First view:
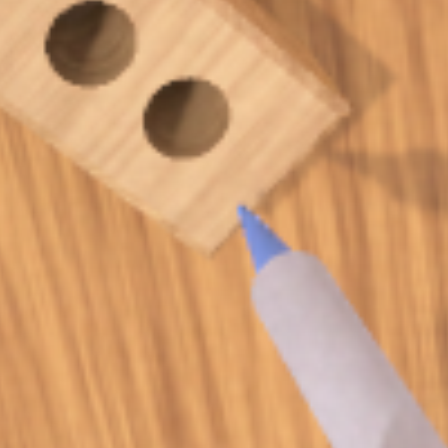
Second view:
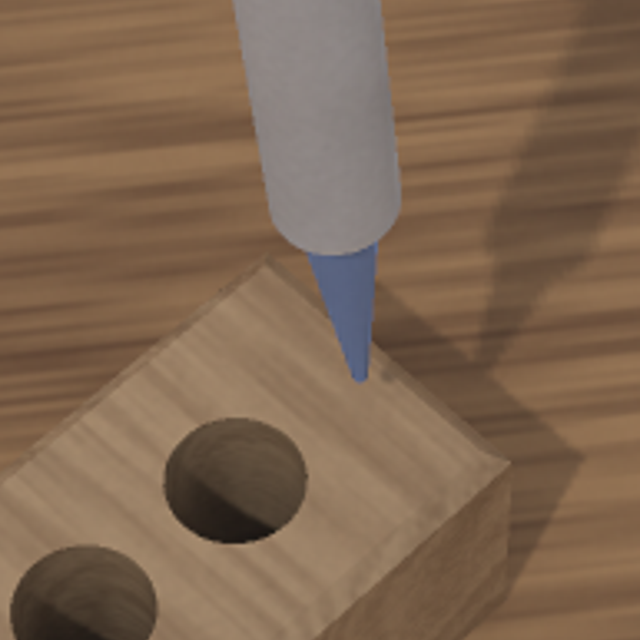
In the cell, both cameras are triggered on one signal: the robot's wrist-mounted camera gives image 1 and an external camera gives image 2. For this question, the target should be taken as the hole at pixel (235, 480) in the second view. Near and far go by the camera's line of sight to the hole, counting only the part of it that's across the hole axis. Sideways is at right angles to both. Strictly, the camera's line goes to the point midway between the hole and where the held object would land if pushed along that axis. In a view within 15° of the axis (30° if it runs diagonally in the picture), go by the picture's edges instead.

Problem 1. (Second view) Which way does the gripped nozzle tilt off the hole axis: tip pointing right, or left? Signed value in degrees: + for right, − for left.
3

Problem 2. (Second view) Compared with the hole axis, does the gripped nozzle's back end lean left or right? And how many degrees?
Left, 3 degrees

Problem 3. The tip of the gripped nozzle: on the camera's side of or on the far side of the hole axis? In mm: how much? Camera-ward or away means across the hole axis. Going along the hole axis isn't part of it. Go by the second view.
Far side, 3.6 mm
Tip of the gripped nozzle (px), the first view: [241, 208]
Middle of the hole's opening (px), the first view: [186, 118]
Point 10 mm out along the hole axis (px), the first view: [208, 158]
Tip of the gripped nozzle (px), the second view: [360, 375]
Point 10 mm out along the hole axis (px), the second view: [227, 401]
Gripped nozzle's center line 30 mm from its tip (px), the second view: [320, 96]
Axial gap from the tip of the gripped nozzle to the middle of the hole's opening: 6.1 mm
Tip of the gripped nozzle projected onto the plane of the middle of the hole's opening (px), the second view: [361, 423]
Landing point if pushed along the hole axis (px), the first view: [228, 183]

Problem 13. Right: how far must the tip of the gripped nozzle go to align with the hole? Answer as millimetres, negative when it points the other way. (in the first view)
-0.5
